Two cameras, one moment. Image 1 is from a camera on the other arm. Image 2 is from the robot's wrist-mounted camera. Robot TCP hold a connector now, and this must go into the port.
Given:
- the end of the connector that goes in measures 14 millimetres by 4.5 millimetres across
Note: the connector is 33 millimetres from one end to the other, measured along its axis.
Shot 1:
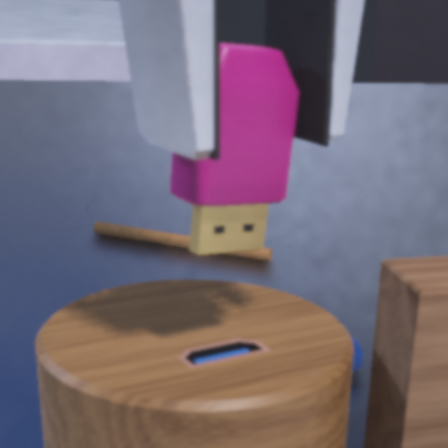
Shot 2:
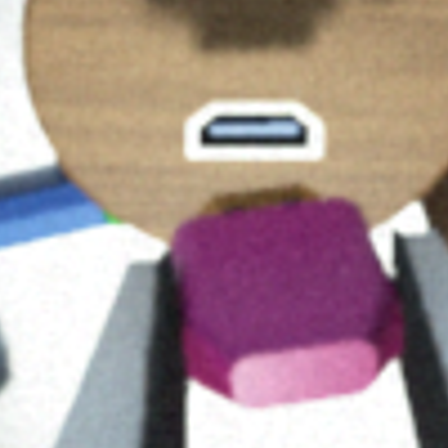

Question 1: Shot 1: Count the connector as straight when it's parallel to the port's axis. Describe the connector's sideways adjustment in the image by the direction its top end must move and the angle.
Left, 4°

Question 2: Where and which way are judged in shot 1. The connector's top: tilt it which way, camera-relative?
Toward the camera.
